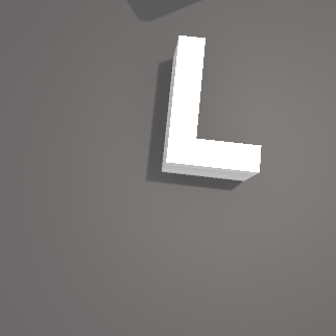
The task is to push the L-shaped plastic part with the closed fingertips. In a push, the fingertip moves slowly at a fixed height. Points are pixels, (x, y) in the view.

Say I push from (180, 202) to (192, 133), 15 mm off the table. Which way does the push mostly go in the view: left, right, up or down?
up

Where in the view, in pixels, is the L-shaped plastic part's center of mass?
(195, 124)

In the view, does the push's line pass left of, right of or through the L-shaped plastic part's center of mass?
Through it

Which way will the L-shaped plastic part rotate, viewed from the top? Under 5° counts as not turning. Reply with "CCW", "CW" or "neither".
neither
